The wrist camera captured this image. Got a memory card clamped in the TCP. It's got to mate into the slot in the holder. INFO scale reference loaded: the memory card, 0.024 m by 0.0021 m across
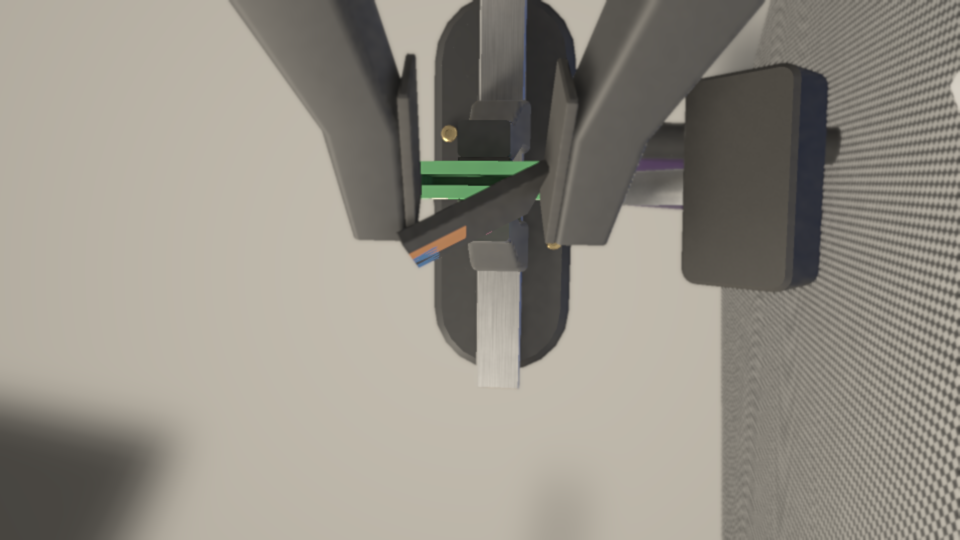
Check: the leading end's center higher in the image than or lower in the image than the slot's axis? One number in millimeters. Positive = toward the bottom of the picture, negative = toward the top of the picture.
11
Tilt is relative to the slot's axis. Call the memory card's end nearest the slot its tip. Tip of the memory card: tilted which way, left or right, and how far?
7.9° to the left
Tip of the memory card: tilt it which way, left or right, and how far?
7.9° to the right
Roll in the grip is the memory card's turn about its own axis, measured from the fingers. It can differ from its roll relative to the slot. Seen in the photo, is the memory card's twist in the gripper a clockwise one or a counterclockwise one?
It's a counterclockwise twist.
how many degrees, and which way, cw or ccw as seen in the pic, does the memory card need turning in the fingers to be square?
28.2° cw
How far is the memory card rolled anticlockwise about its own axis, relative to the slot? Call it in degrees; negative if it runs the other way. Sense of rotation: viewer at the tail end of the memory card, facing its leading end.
28.2
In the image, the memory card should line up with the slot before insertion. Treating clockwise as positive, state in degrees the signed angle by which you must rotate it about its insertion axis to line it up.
+28.2°
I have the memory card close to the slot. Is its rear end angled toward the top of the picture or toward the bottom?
Top
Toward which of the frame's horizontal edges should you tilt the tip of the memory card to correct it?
Toward the top edge
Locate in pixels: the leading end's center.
[471, 236]
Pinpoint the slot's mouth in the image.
[477, 180]
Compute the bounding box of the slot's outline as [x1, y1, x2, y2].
[421, 173, 535, 186]
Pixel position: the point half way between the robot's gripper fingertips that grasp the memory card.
[480, 217]
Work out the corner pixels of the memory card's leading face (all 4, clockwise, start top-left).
[414, 258], [522, 204], [527, 213], [418, 268]
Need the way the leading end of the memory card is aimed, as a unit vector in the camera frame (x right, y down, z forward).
[-0.03, 0.10, 0.99]
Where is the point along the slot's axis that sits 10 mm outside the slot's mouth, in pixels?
[472, 178]
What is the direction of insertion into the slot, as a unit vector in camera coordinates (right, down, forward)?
[0.11, -0.11, 0.99]
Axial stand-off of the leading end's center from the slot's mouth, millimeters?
Hard to tell when looking along the axis: roughly 0 to 14 mm. A look from the side would help.
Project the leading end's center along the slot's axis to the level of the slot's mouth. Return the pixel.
[477, 233]
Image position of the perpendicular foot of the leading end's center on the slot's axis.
[471, 178]
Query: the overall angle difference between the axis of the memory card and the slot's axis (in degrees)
14.6°
